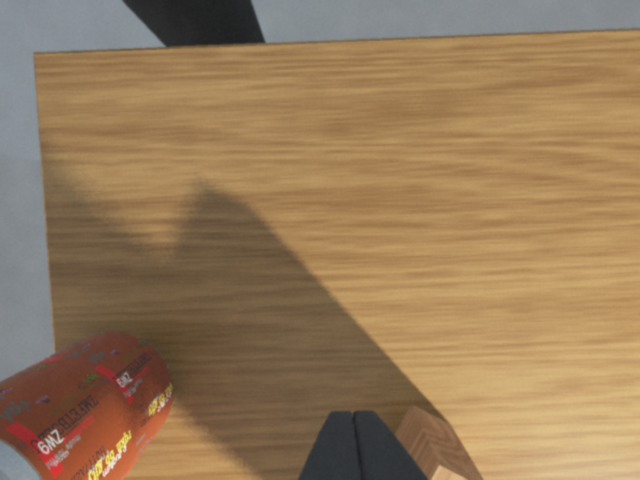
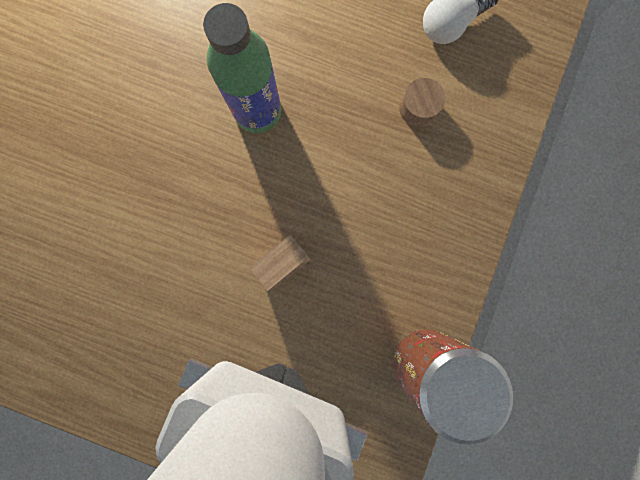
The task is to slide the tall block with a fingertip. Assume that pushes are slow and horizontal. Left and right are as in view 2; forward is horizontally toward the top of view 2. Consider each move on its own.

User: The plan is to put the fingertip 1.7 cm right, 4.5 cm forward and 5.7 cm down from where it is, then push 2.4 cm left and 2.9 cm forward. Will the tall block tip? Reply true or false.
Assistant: true

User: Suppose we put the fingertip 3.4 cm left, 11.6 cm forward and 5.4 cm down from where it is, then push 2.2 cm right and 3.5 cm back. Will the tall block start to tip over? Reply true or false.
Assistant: true
